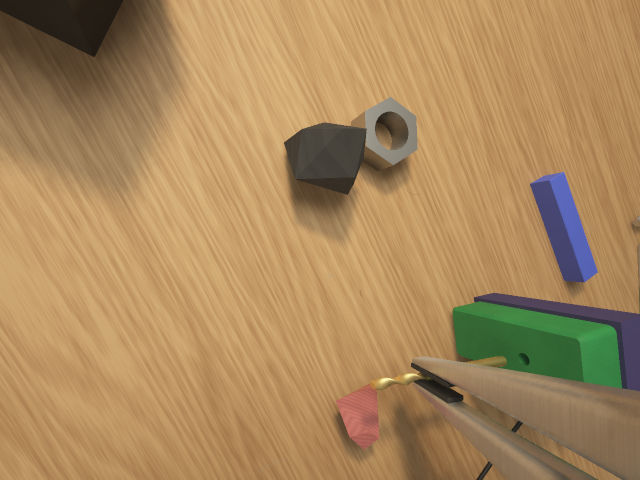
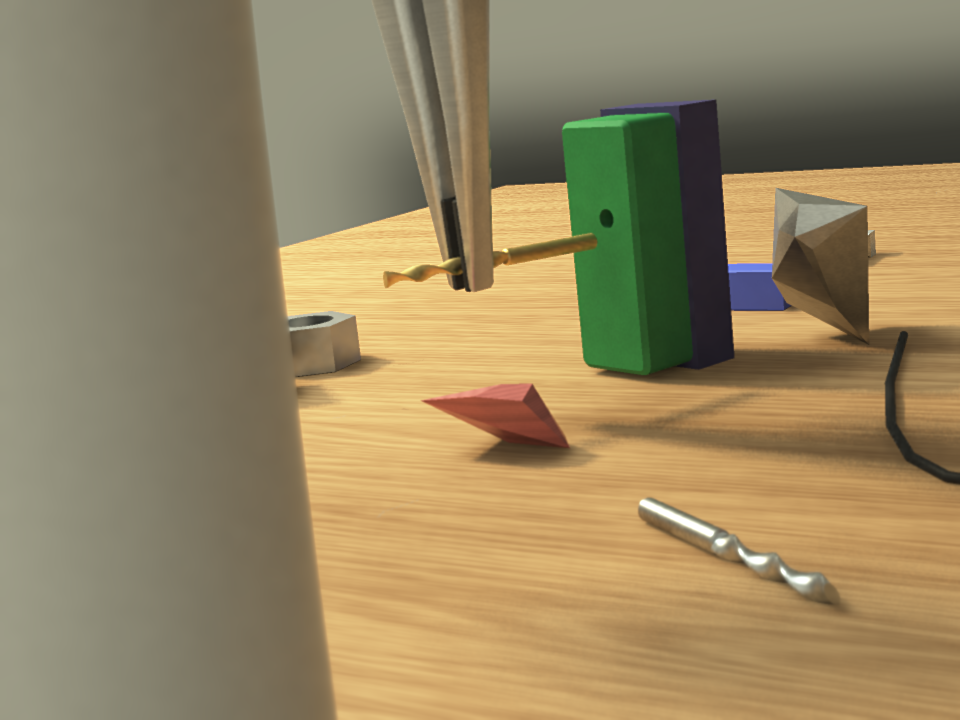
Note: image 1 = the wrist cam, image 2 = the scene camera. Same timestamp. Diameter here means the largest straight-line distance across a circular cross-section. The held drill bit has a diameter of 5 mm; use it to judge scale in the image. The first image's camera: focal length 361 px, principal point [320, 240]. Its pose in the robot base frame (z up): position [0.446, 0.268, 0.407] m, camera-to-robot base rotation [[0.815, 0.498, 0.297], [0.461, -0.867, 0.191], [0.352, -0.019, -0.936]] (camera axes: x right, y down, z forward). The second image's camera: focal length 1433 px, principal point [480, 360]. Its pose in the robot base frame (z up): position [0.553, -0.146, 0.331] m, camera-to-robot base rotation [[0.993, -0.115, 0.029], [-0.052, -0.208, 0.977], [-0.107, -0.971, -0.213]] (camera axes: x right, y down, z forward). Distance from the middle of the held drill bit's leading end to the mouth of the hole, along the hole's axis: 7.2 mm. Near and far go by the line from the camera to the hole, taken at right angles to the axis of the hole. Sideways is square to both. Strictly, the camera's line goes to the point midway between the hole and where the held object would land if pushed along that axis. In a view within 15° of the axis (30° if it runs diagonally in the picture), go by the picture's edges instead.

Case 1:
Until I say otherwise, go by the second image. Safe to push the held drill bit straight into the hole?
Not yet. Tilt the held drill bit's tail end 5° toward the viewer, pivoting on its leading end. Shift the held drill bit 5.8 mm toward the top of the picture. Then slide it straight in.
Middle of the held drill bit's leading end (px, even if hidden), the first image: [503, 360]
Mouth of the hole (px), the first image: [523, 359]
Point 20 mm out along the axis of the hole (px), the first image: [493, 369]
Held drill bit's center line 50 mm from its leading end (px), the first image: [420, 376]
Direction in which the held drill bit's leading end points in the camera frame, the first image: [0.93, -0.02, 0.37]
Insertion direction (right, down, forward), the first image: [0.93, -0.12, 0.35]
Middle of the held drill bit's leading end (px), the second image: [593, 240]
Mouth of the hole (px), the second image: [606, 218]
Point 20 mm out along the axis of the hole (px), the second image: [559, 229]
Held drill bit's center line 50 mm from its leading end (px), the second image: [458, 266]
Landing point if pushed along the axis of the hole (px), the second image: [609, 237]
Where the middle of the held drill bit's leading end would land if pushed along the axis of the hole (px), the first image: [514, 357]

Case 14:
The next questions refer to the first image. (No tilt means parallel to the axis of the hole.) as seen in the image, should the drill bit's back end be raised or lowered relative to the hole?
it should be lowered.

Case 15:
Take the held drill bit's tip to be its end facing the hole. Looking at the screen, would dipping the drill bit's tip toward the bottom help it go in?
No
